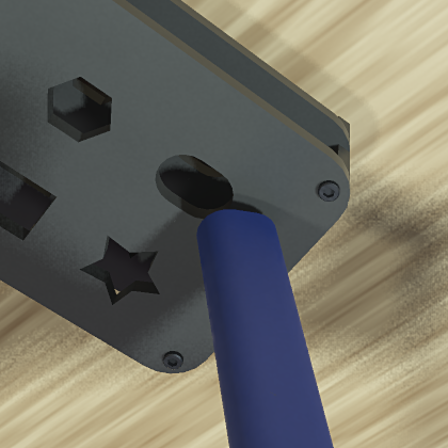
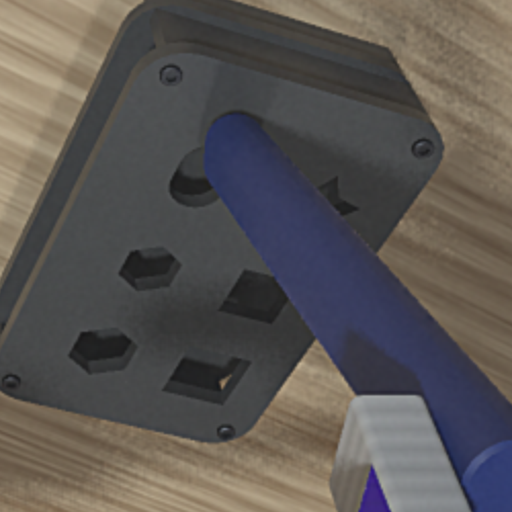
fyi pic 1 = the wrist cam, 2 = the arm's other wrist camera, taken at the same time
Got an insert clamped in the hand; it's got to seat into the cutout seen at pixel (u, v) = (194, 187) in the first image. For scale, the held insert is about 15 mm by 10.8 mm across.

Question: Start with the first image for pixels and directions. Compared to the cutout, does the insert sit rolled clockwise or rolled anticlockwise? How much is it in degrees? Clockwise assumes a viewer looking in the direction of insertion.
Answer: 19° anticlockwise

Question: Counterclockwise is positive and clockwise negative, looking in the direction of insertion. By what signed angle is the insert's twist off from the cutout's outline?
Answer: +19°

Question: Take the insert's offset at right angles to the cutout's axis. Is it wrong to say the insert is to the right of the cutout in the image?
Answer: No

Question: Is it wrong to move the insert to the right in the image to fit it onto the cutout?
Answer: Yes

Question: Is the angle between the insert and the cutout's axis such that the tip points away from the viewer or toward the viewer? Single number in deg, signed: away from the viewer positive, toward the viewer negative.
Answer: -5

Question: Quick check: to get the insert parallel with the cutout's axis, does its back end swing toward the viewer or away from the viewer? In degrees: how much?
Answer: 5° toward

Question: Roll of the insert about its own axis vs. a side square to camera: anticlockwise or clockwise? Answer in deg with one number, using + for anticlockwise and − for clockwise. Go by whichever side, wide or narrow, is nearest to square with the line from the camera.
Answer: -26

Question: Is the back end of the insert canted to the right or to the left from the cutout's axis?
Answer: Right

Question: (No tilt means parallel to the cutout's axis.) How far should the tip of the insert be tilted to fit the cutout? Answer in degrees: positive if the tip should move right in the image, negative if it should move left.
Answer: +16°

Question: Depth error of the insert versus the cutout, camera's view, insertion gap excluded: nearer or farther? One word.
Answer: farther

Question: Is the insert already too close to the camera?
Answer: No

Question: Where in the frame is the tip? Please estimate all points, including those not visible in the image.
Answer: (236, 231)

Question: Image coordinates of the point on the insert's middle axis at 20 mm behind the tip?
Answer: (252, 308)

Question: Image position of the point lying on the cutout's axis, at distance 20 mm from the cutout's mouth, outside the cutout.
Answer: (176, 245)

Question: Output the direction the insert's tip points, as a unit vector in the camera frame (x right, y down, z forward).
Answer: [-0.23, -0.57, 0.79]

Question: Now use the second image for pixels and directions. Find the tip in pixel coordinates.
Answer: (232, 151)

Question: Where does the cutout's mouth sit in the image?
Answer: (202, 177)

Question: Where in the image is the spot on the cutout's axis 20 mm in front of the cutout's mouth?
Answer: (222, 249)

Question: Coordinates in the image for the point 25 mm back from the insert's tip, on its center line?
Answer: (278, 209)

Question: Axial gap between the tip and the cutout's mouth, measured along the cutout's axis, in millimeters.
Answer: 4.8 mm

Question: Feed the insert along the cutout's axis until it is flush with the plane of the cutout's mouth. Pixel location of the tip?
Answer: (227, 135)

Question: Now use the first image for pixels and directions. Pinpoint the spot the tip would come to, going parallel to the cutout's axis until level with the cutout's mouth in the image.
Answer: (239, 218)

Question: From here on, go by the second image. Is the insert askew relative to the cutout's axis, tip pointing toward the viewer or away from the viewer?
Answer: Away

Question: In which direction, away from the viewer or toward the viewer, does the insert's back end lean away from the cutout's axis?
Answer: Toward
